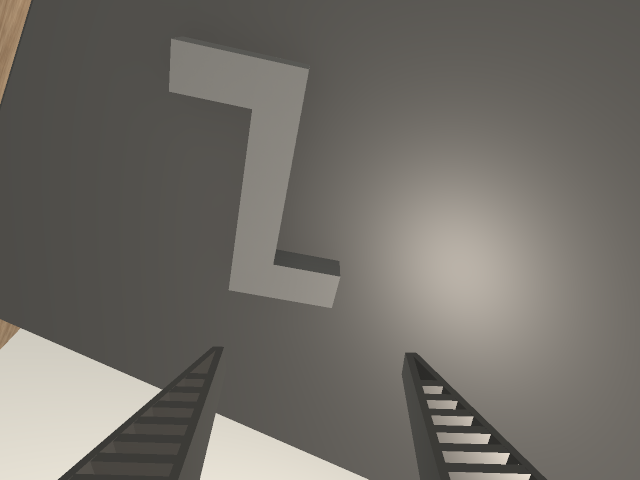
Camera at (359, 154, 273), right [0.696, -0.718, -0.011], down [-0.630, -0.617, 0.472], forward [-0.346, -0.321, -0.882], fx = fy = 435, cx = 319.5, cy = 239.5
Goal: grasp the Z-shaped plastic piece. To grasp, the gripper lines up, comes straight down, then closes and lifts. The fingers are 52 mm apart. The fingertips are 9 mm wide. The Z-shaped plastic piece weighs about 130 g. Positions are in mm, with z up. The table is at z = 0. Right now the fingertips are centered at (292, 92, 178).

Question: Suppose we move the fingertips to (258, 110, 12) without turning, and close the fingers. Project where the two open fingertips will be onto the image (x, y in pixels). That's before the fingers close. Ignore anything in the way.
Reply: (223, 188) and (304, 191)

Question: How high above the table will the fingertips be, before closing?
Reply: 12 mm

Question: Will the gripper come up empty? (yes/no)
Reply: no

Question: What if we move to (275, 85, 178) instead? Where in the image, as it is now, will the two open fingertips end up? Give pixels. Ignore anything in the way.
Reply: (208, 400) and (375, 405)

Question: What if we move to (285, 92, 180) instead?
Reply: (208, 377) and (387, 382)

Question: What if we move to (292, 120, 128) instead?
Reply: (192, 222) and (332, 226)

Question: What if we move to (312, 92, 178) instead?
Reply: (271, 318) and (459, 324)
